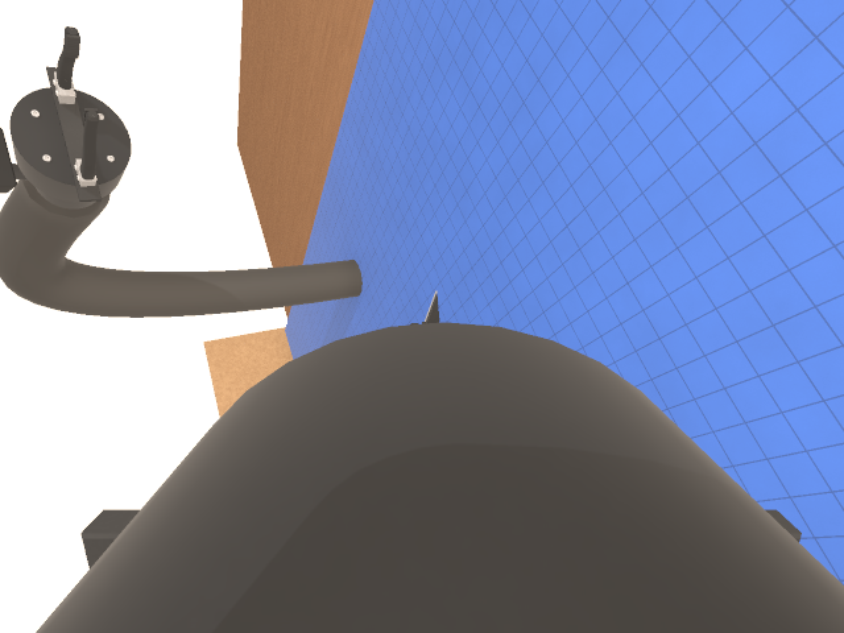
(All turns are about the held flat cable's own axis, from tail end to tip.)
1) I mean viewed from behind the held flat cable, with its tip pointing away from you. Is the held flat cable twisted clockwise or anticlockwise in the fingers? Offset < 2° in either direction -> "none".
Clockwise

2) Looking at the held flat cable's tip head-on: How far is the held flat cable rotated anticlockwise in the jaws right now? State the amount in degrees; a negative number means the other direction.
19

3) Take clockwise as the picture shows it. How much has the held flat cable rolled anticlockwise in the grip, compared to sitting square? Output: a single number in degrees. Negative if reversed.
-19
